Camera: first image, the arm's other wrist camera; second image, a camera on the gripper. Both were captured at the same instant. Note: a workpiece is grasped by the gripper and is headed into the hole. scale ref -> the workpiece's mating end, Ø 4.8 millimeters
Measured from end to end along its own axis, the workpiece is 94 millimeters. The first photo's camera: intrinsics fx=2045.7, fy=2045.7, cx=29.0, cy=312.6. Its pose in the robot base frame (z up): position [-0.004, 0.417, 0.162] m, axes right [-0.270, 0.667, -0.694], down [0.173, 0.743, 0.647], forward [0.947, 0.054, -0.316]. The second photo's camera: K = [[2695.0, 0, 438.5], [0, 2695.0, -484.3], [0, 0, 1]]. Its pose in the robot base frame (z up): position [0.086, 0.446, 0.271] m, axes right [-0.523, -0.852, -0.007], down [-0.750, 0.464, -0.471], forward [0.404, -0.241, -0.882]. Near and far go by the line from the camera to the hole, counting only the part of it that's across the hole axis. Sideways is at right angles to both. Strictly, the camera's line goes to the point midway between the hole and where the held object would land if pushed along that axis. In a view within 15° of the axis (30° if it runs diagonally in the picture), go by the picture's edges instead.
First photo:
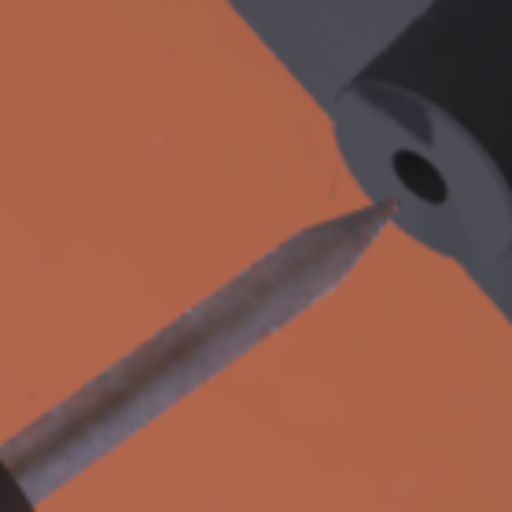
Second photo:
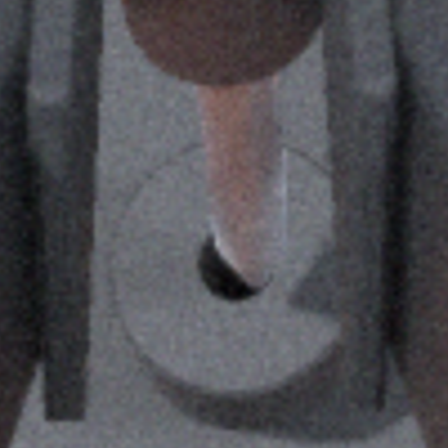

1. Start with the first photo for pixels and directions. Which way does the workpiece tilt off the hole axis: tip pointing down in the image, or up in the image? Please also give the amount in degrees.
8° down

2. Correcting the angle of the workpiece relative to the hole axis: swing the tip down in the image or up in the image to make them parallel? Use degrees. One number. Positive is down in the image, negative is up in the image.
-8

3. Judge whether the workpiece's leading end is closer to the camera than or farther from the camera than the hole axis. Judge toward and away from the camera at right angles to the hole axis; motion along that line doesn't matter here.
closer

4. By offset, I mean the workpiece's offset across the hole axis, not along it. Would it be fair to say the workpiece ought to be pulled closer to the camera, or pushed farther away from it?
pushed

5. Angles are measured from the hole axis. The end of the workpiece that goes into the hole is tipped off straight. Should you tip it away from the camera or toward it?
away

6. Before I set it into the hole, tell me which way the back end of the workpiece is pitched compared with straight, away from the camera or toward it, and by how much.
Away from the camera by 9°
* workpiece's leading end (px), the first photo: [398, 200]
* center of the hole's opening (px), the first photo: [419, 176]
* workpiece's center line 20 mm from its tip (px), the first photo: [175, 361]
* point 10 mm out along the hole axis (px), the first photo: [331, 263]
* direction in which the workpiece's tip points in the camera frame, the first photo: [0.81, -0.57, 0.14]
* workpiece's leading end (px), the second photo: [258, 284]
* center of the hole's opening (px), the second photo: [236, 262]
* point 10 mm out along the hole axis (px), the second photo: [225, 226]
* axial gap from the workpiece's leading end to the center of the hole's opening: 4.2 mm
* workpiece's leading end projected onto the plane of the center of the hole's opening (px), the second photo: [262, 298]
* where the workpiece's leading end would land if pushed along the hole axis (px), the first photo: [435, 164]
